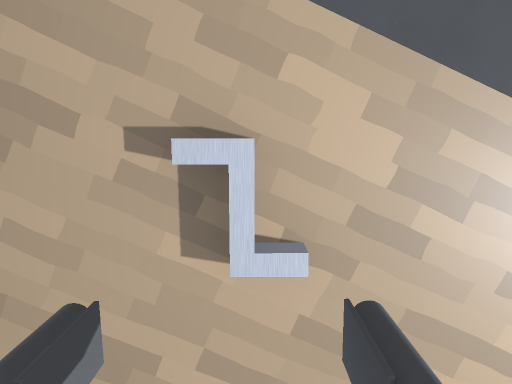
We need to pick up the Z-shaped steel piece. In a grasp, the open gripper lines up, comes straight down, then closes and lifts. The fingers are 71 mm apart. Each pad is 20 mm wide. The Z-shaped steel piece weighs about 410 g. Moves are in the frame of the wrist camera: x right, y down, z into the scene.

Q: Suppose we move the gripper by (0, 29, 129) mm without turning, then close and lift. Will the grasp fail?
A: Yes.
